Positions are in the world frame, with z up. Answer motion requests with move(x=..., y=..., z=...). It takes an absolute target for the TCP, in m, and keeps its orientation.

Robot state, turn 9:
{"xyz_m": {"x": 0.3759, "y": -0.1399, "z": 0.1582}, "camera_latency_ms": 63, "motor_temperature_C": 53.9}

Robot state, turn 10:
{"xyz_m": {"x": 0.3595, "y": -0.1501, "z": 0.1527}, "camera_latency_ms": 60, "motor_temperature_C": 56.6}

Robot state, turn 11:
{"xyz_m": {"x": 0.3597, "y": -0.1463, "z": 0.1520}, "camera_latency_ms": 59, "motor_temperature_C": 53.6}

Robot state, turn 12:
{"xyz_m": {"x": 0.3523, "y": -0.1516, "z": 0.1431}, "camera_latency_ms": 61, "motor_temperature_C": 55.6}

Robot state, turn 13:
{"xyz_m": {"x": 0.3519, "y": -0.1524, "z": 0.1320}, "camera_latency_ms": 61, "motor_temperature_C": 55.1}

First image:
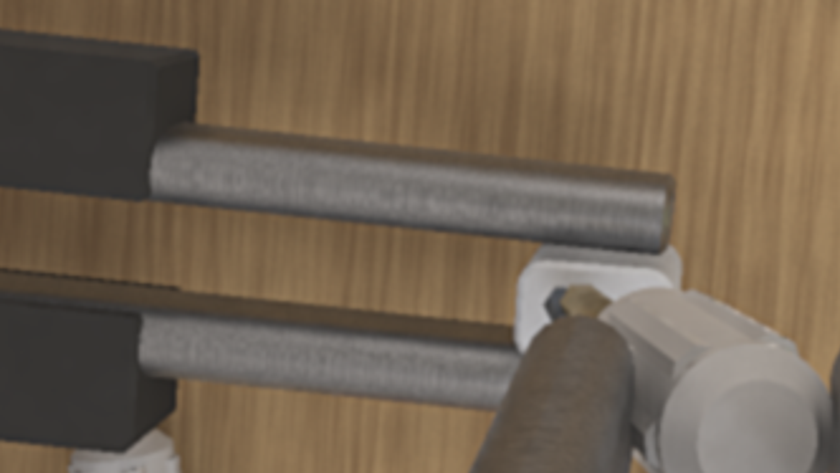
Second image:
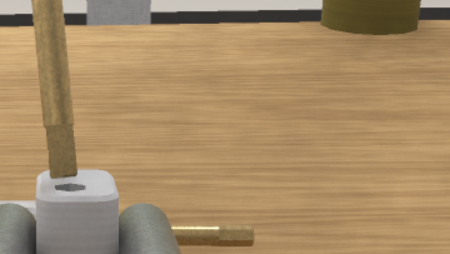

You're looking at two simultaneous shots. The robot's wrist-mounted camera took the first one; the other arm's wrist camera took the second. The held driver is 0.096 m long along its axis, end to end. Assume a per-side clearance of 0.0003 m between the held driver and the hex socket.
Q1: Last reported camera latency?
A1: 61 ms
